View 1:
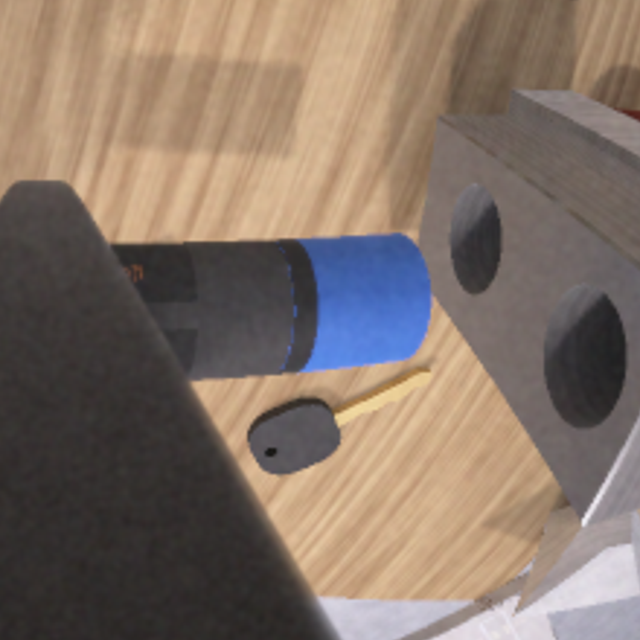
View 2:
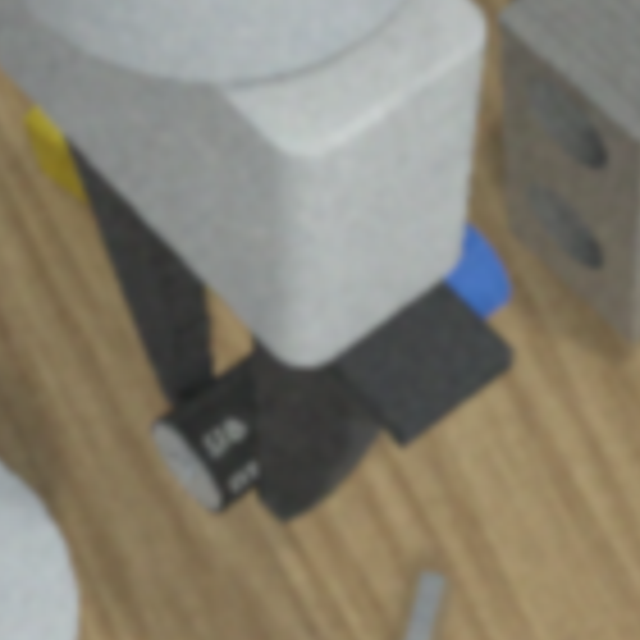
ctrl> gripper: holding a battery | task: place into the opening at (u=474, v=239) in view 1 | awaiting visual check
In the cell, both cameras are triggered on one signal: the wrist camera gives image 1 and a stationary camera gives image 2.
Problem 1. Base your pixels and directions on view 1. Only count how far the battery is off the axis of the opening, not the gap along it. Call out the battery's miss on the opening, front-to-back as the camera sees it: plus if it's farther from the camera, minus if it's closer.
-17 mm

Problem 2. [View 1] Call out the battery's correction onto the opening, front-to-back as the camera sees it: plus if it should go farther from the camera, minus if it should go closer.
+17 mm

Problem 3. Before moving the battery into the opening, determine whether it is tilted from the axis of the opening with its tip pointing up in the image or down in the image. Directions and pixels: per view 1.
up

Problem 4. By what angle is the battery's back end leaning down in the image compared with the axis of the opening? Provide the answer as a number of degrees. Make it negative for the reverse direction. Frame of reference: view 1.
+2

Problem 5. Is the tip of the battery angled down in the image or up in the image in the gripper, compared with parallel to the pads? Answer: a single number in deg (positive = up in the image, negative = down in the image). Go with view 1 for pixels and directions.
0

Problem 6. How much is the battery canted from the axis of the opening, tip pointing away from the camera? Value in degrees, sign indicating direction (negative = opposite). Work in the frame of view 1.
+7
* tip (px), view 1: (399, 296)
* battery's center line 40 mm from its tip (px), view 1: (164, 312)
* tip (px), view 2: (474, 259)
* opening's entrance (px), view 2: (565, 226)
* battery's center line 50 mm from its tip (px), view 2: (271, 406)
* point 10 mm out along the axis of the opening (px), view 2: (529, 258)
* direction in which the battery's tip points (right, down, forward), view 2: [0.74, -0.56, 0.37]
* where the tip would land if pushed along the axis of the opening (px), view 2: (565, 180)
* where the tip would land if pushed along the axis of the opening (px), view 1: (519, 287)

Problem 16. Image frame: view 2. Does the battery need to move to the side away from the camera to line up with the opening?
Yes

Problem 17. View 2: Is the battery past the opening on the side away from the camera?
No
